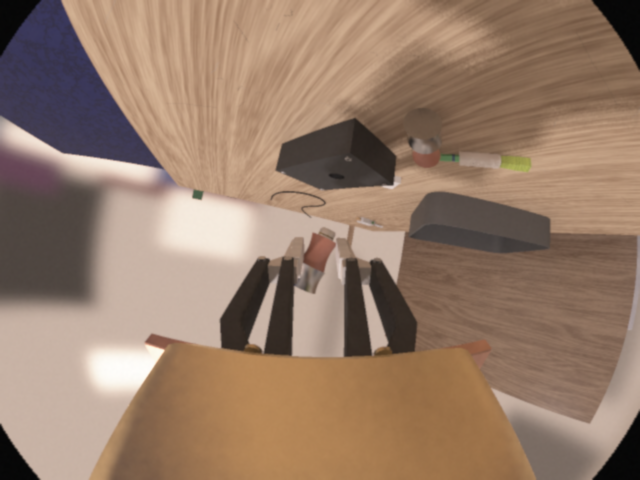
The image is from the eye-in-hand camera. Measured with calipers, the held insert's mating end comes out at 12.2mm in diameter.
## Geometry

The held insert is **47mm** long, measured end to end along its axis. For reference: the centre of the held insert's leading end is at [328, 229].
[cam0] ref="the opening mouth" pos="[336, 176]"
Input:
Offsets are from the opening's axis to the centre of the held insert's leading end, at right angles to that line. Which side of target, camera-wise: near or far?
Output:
Near.
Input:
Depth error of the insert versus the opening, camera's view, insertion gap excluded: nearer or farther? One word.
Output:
nearer
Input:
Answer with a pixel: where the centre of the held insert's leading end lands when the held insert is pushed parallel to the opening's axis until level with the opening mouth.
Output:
[338, 172]
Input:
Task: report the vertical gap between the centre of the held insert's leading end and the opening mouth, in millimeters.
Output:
45.7
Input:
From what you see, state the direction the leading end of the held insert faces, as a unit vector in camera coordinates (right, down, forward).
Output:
[0.43, -0.90, 0.06]
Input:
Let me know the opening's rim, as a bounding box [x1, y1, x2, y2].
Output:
[328, 173, 344, 179]
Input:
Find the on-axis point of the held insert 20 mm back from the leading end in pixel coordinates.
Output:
[317, 254]
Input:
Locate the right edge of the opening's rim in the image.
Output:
[344, 177]
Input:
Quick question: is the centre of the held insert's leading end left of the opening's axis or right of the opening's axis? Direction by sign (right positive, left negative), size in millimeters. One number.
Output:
1.2
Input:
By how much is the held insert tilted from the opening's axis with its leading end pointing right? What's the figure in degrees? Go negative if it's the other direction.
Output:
15
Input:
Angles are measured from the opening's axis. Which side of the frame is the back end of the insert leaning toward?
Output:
Left
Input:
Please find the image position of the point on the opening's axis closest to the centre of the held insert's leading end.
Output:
[327, 231]
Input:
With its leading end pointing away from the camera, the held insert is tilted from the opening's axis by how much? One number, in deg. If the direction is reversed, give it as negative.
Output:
1
